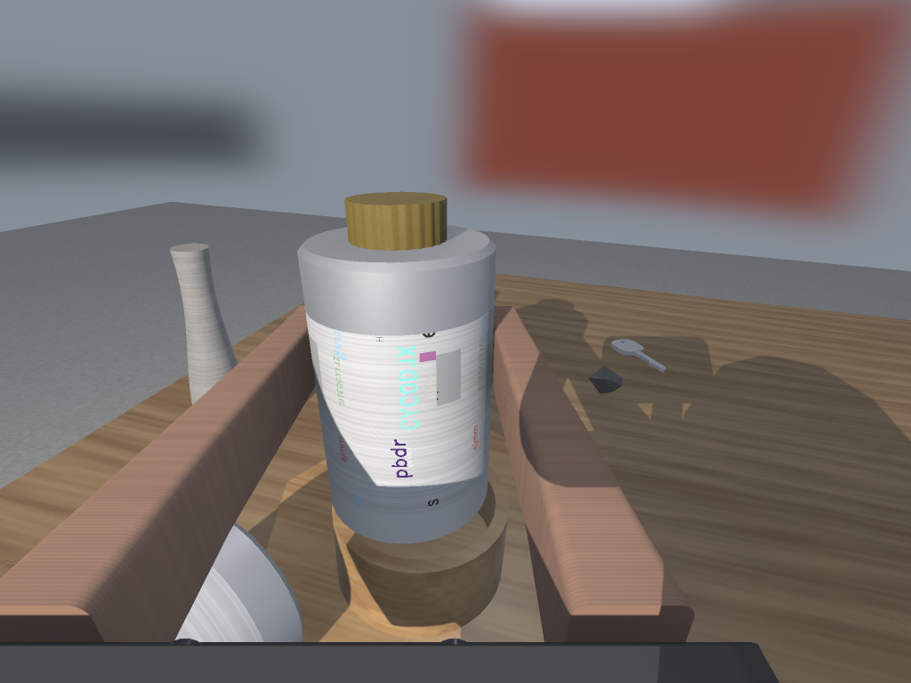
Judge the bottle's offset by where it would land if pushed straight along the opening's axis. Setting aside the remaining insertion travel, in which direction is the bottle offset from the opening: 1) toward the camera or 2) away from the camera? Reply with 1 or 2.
1
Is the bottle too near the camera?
Yes
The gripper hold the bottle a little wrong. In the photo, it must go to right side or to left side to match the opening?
Right side
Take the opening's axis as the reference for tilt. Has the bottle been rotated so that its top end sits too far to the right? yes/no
no
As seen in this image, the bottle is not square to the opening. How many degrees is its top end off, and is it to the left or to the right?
2 degrees, to the left
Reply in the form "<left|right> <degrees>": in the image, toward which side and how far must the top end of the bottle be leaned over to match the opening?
right 2
